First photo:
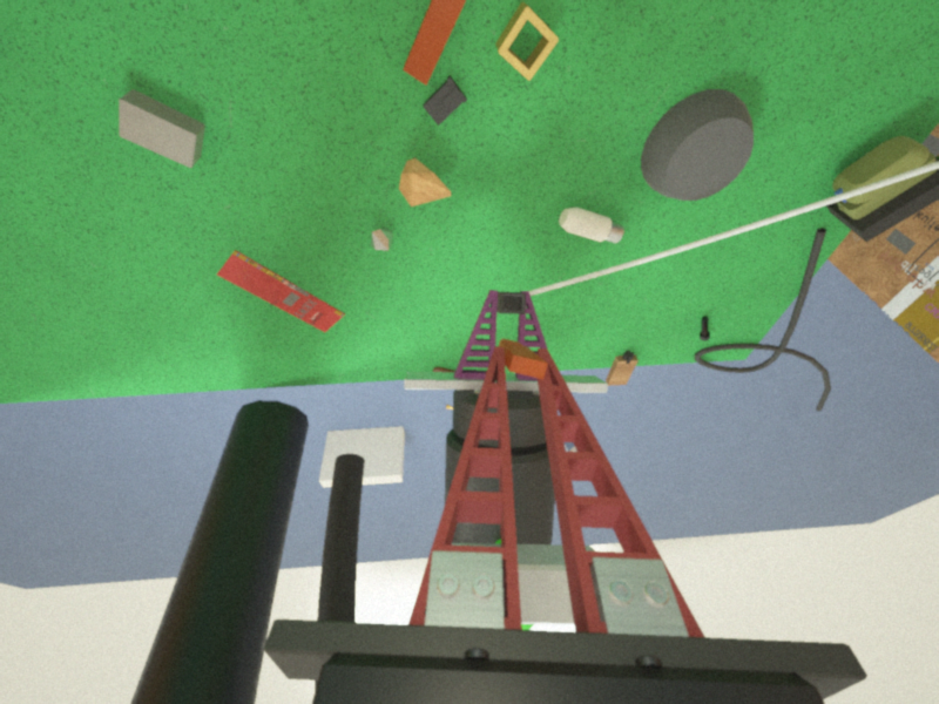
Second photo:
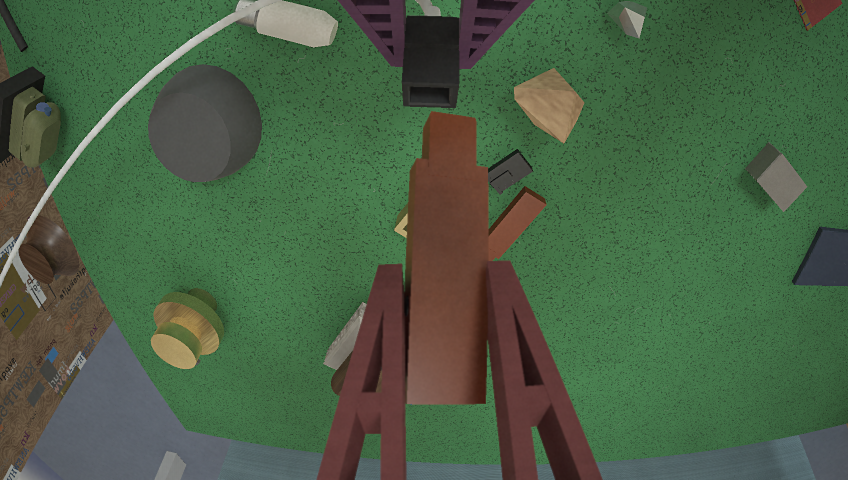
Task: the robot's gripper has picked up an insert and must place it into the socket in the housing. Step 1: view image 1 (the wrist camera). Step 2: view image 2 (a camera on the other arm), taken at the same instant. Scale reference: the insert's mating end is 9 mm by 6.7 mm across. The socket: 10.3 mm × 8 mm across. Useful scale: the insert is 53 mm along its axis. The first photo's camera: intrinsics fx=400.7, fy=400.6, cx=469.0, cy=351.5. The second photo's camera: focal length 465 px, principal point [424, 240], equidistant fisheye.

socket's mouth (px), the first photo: [513, 303]
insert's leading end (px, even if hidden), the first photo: [508, 346]
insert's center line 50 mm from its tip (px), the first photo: [527, 365]
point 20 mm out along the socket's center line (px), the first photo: [519, 305]
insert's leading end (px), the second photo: [449, 121]
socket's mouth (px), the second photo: [430, 96]
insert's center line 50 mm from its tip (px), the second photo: [442, 386]
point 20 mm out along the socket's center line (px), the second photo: [427, 168]
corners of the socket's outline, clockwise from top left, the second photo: [409, 87], [451, 89], [449, 105], [410, 103]
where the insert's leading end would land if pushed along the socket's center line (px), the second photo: [449, 46]
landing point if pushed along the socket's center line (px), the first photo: [504, 341]
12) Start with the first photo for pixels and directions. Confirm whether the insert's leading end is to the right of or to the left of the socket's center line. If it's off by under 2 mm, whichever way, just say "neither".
left
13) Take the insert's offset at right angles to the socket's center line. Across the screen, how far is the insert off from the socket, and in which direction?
4.6 mm to the left
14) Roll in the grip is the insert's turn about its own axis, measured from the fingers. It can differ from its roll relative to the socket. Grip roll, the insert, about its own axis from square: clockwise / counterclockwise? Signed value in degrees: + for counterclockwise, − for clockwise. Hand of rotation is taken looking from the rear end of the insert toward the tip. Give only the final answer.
-12
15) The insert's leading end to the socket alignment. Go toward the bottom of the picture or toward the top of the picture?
up
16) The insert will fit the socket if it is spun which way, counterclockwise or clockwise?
counterclockwise
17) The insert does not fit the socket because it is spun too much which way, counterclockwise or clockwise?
clockwise
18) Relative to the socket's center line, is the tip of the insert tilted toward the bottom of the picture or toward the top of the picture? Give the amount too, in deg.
0 degrees
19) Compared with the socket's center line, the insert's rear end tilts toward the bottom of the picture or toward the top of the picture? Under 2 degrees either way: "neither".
neither
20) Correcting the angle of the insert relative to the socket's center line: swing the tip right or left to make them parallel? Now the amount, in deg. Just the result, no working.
0 degrees
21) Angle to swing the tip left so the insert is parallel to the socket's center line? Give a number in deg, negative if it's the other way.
0
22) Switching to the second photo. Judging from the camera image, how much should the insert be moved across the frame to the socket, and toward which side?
4.4 mm toward the left
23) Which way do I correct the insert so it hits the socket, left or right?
left
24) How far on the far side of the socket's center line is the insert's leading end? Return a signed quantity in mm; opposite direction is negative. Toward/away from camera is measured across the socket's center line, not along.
-21.0
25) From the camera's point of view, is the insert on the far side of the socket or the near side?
The near side
